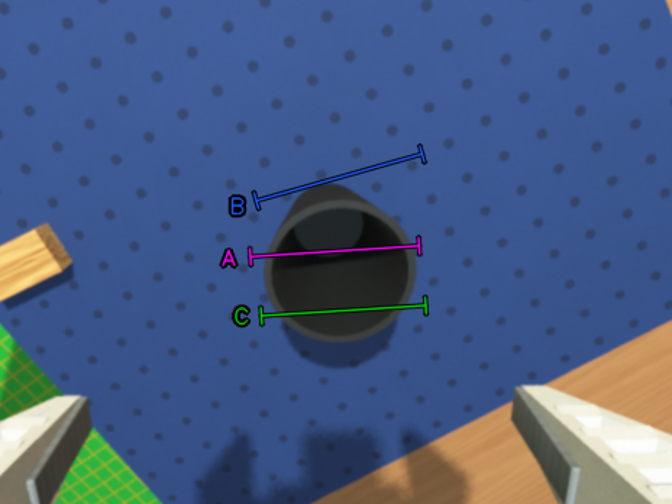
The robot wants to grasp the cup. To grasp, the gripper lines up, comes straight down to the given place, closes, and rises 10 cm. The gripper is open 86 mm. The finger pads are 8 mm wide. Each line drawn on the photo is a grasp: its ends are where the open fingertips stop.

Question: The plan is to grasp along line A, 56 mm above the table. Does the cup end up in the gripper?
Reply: Yes
